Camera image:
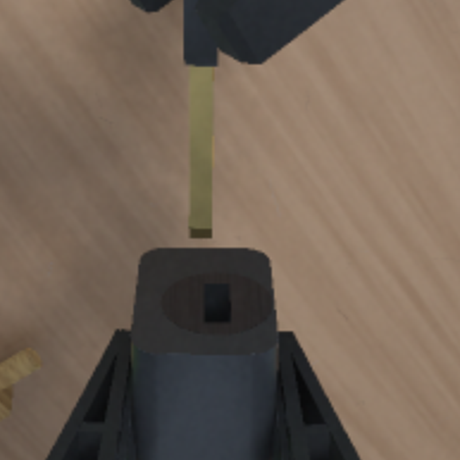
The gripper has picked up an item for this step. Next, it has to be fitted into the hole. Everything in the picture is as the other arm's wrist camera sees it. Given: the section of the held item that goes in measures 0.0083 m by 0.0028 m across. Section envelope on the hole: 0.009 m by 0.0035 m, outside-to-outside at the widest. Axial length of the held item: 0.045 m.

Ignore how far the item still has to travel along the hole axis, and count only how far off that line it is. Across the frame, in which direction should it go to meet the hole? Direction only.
right

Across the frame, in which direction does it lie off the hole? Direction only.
left

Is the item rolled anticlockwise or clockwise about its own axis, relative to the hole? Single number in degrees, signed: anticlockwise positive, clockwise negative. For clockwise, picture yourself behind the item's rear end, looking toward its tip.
-1
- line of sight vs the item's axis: 61°

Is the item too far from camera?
Yes

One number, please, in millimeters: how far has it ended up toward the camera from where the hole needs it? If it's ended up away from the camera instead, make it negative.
-3.6 mm
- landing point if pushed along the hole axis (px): (200, 287)
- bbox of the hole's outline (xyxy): [203, 283, 231, 322]
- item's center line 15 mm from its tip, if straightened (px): (201, 129)

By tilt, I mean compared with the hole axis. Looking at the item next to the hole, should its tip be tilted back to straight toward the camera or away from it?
Its tip should be tilted back away from the camera.

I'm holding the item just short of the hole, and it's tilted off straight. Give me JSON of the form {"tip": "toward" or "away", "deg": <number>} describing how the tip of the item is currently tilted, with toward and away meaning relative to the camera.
{"tip": "toward", "deg": 3}
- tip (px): (200, 233)
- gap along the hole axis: 8.6 mm
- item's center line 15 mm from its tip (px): (201, 127)
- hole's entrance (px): (217, 302)
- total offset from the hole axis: 4.2 mm
